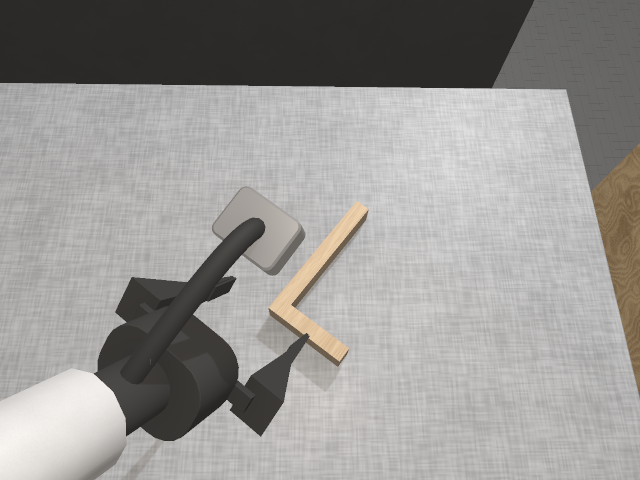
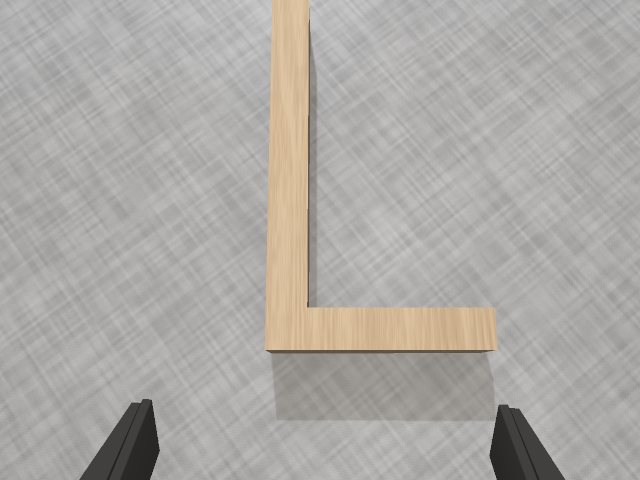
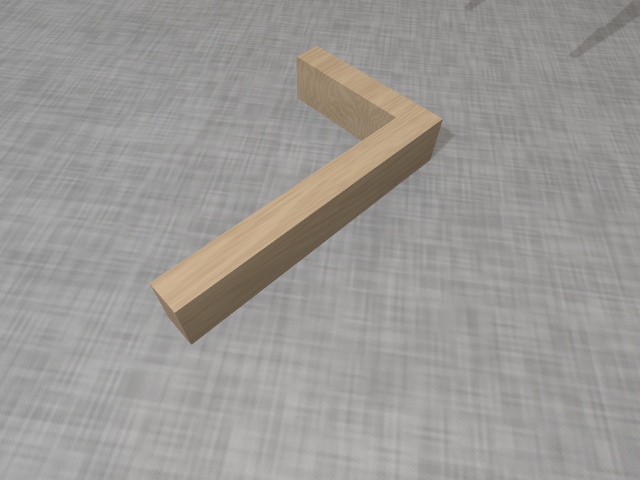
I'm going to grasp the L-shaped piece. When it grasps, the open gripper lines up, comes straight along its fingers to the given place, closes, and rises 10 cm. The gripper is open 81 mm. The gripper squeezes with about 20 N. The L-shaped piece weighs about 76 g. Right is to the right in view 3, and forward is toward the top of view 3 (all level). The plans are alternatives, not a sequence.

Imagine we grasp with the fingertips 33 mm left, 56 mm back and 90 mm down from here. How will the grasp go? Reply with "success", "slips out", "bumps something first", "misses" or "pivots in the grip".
misses

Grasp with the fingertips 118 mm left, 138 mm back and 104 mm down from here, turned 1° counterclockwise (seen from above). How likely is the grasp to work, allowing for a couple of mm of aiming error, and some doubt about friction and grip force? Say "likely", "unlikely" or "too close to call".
likely

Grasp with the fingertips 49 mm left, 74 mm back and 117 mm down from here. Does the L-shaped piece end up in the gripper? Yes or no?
Yes

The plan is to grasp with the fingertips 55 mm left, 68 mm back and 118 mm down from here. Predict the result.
It's held firmly, and lifts cleanly.

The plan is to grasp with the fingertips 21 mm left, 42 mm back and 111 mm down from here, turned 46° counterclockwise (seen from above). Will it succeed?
Yes.

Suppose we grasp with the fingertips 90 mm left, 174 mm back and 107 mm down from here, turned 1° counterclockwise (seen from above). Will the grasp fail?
Yes

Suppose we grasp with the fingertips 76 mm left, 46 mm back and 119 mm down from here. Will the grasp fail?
Yes.

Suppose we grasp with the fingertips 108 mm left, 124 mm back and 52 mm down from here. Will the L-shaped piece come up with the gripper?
No

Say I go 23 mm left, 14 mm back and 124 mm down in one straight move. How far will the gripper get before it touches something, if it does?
About 105 mm
